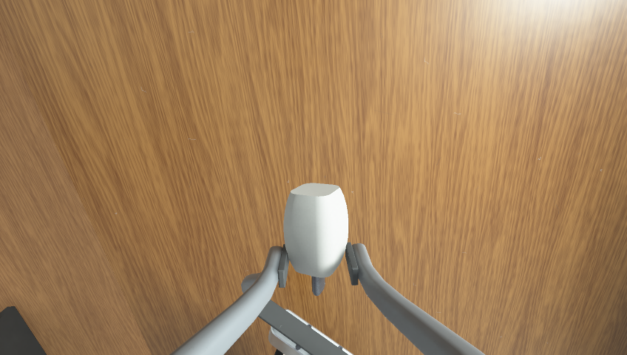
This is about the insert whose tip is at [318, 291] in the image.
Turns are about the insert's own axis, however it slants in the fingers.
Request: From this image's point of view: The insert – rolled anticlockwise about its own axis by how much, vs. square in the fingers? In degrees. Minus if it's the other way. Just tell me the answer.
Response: -26.0

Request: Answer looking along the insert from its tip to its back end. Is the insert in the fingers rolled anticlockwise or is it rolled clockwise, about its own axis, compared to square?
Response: Anticlockwise

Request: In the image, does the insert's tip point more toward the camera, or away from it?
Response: Away

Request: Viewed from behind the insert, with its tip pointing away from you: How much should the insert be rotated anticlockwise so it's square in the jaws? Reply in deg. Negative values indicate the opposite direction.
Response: 26.0

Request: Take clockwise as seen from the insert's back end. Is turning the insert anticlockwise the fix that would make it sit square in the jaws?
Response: Yes
